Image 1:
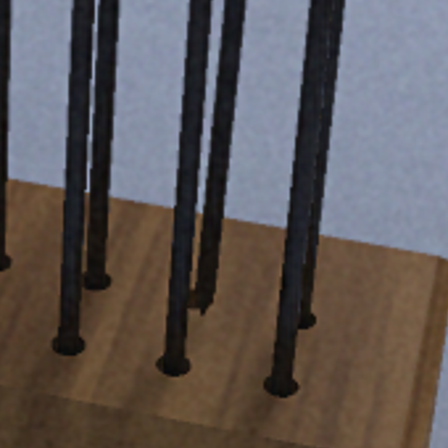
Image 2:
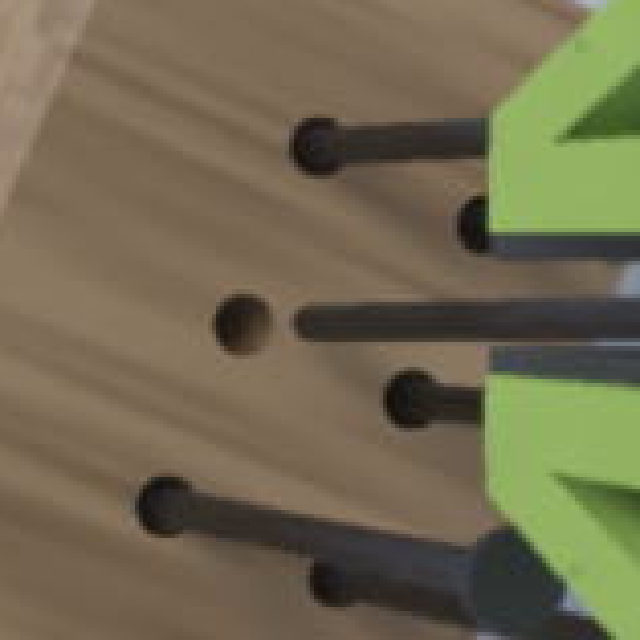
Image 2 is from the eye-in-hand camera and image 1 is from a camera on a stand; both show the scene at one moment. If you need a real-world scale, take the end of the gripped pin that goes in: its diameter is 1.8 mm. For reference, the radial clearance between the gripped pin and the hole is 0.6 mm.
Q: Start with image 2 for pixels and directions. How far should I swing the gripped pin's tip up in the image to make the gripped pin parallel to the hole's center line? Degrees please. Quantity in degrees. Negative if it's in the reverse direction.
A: 1

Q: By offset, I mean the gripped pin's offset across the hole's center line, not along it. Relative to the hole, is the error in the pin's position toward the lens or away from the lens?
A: Away from the lens

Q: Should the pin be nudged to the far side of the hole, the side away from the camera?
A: No

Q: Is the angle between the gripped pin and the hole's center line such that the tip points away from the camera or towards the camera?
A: away

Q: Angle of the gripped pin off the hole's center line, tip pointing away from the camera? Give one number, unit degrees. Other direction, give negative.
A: 2

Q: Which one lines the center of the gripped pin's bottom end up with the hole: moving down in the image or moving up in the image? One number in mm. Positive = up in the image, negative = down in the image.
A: -0.2
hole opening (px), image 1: (196, 299)
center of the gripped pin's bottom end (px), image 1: (202, 315)
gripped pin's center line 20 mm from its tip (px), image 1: (222, 123)
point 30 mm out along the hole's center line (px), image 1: (219, 12)
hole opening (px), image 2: (243, 324)
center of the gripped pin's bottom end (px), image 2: (293, 323)
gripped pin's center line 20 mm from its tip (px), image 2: (430, 321)
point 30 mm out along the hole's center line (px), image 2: (471, 340)
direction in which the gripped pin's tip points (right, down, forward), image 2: [-0.45, 0.05, 0.89]
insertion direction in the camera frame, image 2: [-0.47, 0.02, 0.88]
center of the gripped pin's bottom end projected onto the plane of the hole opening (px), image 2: (292, 323)
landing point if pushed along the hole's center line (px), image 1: (202, 316)

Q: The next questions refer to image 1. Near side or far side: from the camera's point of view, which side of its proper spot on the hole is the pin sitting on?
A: Near side
